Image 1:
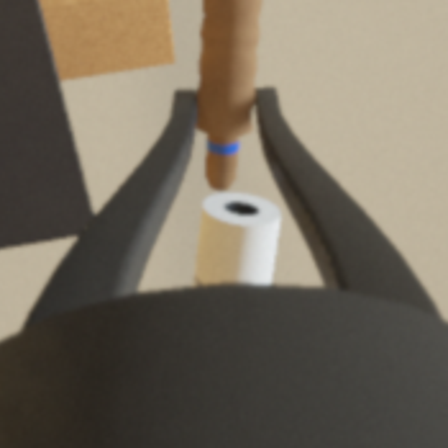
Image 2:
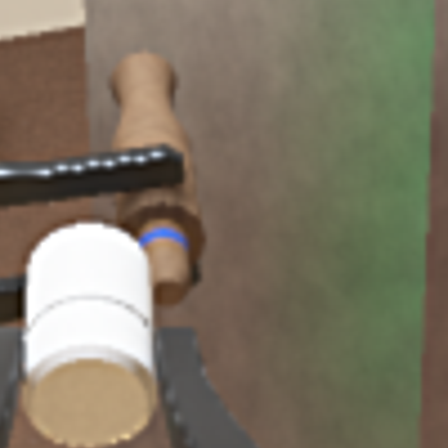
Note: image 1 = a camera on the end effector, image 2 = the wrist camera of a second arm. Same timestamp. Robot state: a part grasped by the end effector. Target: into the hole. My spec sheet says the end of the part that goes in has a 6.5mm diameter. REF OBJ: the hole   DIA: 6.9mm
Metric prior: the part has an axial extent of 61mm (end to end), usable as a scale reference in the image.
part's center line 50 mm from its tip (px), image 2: [147, 115]
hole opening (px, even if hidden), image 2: [89, 276]
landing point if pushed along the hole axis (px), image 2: [166, 294]
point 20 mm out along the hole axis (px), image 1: [255, 108]
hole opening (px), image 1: [241, 208]
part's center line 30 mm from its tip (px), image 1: [229, 42]
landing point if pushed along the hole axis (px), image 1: [219, 188]
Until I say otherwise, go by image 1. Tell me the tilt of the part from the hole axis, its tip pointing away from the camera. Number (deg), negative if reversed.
2
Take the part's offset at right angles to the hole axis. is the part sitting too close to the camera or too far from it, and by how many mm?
too far from the camera, 9 mm
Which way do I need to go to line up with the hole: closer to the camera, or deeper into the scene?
Closer to the camera.
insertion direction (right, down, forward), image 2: [0.00, 0.58, -0.82]
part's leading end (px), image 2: [166, 293]
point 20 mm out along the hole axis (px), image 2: [89, 188]
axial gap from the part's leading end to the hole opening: 0 mm
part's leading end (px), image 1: [219, 187]
